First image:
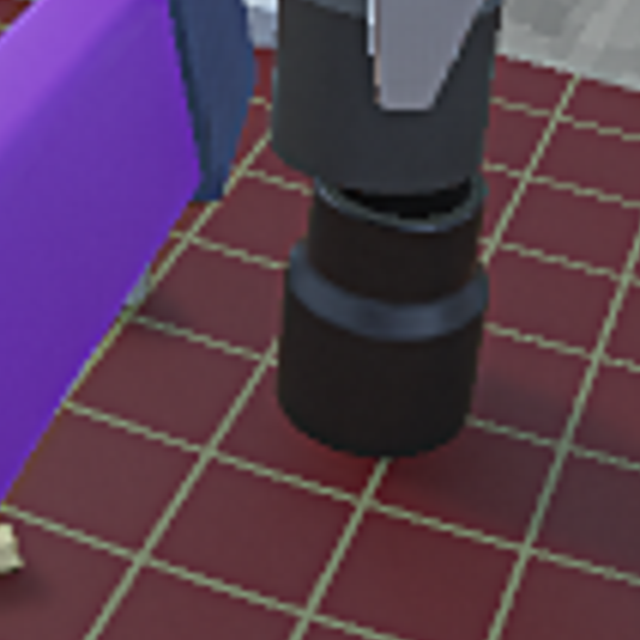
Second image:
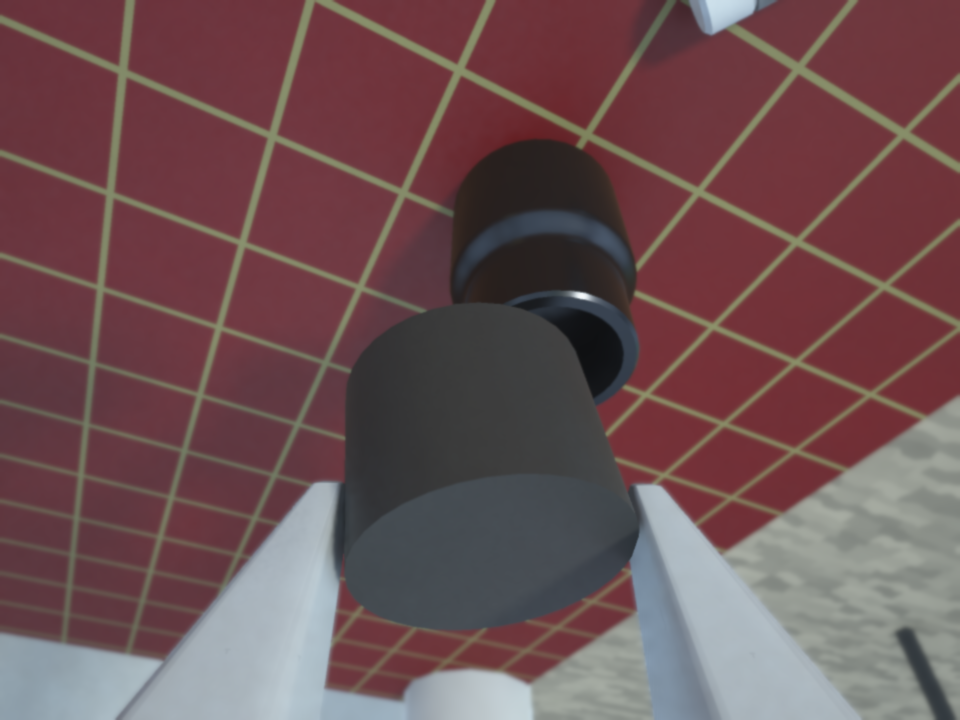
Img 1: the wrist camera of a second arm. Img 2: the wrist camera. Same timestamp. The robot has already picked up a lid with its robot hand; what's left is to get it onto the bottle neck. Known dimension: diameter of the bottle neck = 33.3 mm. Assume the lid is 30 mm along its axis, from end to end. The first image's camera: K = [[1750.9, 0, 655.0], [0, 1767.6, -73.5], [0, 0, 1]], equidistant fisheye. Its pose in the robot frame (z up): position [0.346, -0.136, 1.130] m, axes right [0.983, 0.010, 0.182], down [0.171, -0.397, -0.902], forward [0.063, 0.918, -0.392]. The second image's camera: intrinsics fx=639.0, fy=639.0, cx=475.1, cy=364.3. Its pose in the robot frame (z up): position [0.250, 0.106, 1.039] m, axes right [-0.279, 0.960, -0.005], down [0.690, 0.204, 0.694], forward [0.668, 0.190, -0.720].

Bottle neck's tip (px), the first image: (401, 177)
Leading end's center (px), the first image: (376, 147)
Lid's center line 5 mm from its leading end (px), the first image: (378, 121)
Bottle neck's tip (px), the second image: (551, 362)
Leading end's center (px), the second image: (464, 394)
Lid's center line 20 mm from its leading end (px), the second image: (483, 497)
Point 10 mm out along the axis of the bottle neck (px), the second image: (555, 401)
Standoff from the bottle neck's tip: 16.5 mm
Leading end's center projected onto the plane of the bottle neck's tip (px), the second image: (466, 327)
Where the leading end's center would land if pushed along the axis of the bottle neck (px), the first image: (366, 225)
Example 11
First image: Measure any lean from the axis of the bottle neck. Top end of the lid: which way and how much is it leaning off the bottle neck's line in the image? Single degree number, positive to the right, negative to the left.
-2°
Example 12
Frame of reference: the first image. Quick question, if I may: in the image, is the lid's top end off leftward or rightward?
It is off 2° leftward.
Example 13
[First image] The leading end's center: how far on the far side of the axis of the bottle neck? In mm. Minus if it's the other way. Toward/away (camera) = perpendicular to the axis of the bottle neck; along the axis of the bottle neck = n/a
-17.5
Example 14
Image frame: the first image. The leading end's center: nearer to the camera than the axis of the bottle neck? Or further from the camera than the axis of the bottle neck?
Nearer
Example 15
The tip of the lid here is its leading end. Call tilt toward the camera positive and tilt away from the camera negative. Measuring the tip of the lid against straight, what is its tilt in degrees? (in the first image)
+8°
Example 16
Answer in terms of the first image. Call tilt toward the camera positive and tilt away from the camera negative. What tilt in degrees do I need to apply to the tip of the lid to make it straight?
-8°
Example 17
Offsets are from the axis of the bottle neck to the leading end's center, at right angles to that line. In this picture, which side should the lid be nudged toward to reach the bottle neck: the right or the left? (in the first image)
It should be nudged toward the right.
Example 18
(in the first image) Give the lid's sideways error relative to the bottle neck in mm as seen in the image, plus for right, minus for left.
-5.2 mm
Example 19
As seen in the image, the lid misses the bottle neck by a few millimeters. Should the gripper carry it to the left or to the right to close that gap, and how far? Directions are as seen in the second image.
To the right, 15.3 mm
